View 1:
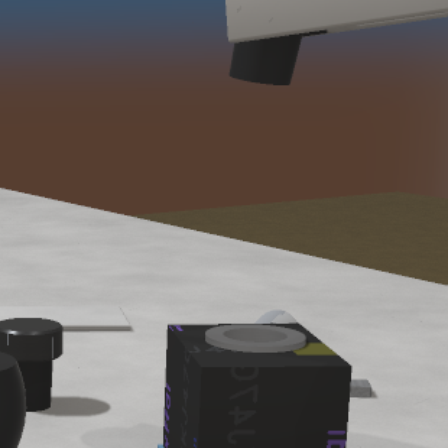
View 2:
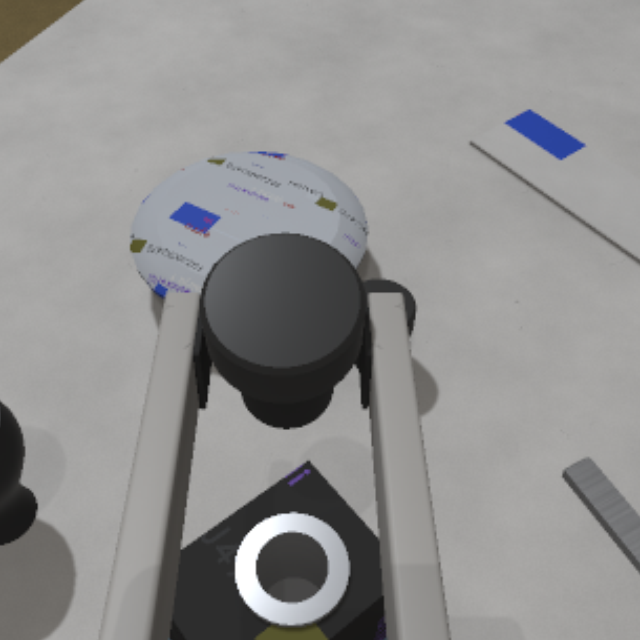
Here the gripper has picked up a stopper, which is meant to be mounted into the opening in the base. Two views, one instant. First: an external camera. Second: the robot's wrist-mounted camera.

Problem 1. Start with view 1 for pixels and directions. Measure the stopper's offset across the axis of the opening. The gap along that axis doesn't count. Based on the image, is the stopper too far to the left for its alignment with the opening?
Yes
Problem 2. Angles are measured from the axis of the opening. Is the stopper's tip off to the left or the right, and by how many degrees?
The left, 8.8°
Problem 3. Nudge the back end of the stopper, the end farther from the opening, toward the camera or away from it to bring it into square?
Away from it
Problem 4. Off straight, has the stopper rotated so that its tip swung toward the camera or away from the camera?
Away from the camera
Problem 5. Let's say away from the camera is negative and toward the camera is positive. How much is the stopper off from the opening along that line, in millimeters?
-1.4 mm
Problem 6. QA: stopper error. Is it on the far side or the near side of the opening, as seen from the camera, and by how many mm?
Far side, 1.4 mm
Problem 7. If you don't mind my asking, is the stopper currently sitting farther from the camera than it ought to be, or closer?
farther
